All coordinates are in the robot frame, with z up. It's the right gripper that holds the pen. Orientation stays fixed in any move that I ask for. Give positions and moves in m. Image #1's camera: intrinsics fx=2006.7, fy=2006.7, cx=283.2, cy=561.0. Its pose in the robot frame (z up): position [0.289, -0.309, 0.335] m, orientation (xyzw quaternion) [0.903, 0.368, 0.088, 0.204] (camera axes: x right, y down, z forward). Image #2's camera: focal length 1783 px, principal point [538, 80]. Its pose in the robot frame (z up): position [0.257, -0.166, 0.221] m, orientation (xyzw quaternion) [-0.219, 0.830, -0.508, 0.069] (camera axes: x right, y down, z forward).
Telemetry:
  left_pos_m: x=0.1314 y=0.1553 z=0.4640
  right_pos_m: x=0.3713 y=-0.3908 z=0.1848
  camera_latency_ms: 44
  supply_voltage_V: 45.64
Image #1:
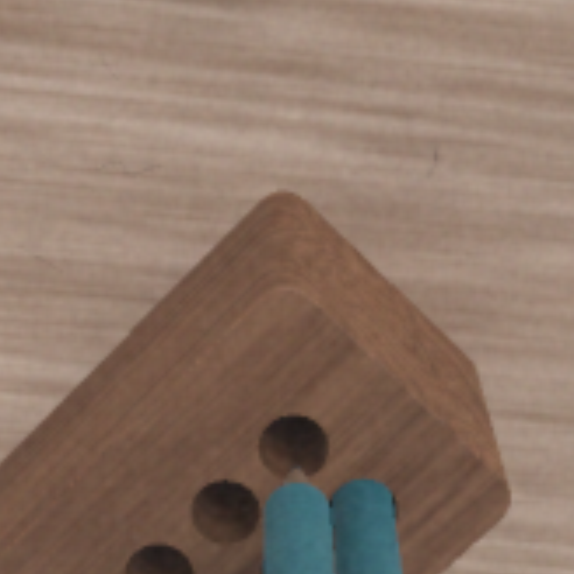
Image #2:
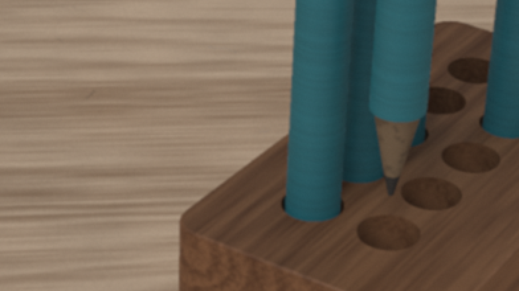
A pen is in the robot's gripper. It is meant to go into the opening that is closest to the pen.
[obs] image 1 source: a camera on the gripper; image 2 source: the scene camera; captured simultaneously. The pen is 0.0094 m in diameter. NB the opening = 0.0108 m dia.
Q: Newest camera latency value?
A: 44 ms
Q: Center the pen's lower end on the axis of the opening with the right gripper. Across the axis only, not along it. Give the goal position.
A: x=0.3712 y=-0.3910 z=0.1848
